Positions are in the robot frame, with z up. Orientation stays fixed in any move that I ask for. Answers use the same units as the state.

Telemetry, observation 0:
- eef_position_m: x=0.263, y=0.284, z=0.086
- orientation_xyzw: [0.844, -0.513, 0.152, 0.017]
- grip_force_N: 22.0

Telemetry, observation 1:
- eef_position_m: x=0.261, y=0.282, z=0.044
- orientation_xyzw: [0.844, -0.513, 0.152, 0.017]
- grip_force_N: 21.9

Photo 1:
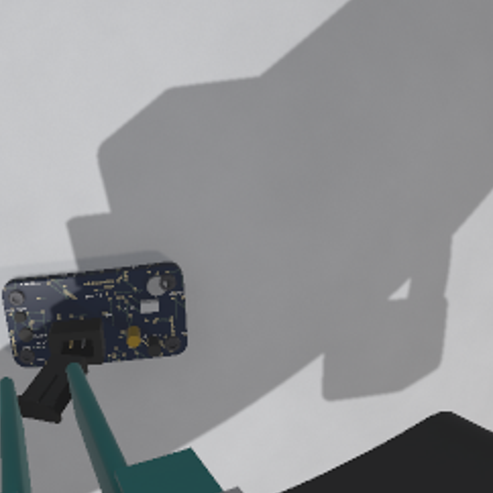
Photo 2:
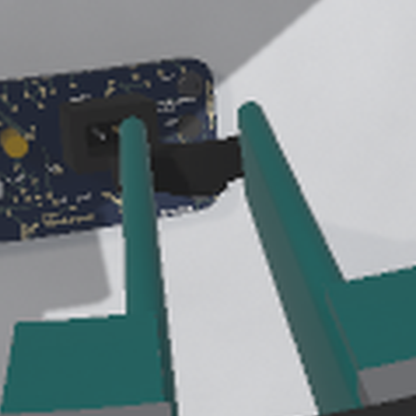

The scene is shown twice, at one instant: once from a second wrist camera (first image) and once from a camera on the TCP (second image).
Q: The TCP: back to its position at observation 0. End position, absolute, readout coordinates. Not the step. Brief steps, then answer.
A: Now at x=0.261, y=0.282, z=0.044
Move by x=0.002, y=0.002, z=0.042
x: 0.261 + 0.002 = 0.263
y: 0.282 + 0.002 = 0.284
z: 0.044 + 0.042 = 0.086
Final answer: x=0.263, y=0.284, z=0.086
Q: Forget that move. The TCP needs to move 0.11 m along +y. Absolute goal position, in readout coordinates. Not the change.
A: x=0.261, y=0.392, z=0.044
